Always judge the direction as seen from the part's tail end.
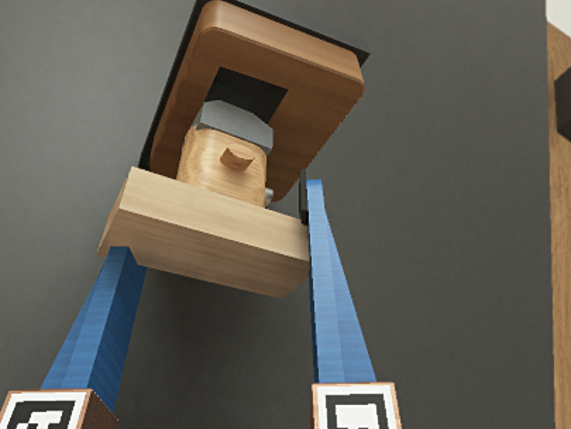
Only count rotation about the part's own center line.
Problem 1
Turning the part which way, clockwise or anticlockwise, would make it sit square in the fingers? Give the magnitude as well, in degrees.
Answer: anticlockwise, 29°
